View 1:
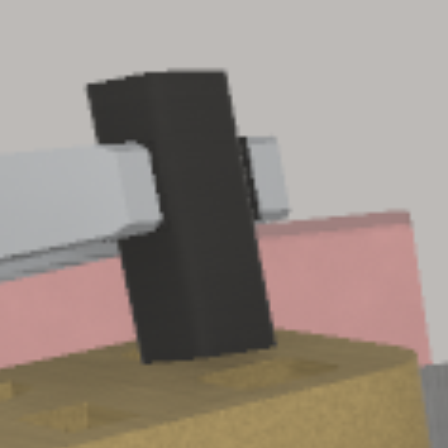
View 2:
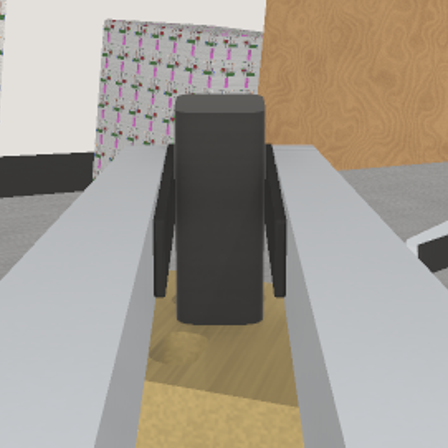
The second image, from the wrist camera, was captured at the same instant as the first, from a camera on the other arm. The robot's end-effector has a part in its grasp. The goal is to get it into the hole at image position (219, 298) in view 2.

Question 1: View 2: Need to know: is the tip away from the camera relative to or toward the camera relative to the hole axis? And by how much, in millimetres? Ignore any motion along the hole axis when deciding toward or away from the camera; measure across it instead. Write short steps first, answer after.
View 2: tip at [219, 306], hole at [219, 298]
View 1: tip at [209, 355], hole at [267, 373]
Let g be the gap along the axis, d the offset away from view 2's camera, and s the offset to the right in view 2
s ≈ 0.1 mm
In view 2 it looks -1.3 mm out along the axis: 0.96 g + 0.29 d = -1.3
In view 1 it looks -6.7 mm across the axis (right is positive): 0.67 d - 0.74 s = -6.7
Solving: g = 1.6 mm, d = -9.9 mm
So: toward, 9.9 mm
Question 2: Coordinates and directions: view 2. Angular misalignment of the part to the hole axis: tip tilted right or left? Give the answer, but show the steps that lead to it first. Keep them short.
Tip at [219, 306]
30 mm back along its center line: [219, 122]
If it were straight, that would be at [237, 119]
The difference has a component of 16.7 px left
At about 6.51 px/mm, that's 16.7 / 6.51 = 2.6 mm
Its upper end leans asin(2.6 / 30) = 5° that way, so its tip points right
So: right
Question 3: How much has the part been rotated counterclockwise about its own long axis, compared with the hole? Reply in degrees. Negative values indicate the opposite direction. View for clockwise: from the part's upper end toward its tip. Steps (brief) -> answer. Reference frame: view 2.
Across its tip, its midline runs from [177, 306] to [262, 306]
Matched to the hole, that would run from [178, 302] to [261, 310]
So it's rolled about 13° counterclockwise
So: 13
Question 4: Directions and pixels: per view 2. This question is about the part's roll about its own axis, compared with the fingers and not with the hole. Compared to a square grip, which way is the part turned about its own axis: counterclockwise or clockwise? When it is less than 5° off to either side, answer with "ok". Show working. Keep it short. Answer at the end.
Across its tip, its midline runs from [177, 306] to [262, 306]
Square in the fingers, that would run from [177, 306] to [262, 306]
So it's rolled about 0°
So: ok
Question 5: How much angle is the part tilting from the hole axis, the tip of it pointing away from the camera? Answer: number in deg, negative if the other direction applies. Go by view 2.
6
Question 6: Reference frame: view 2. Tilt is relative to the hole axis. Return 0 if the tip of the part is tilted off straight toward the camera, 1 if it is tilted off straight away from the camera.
1
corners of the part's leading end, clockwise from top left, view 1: [132, 365], [212, 352], [286, 345], [206, 358]
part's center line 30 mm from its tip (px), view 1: [161, 105]
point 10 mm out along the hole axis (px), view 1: [253, 291]
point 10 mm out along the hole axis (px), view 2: [225, 240]
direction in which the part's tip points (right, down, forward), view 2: [0.00, 0.97, 0.24]
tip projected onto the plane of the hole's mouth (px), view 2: [218, 317]
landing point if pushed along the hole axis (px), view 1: [212, 369]
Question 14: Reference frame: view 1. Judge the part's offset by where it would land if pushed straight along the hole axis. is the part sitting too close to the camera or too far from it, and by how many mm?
too far from the camera, 7.3 mm
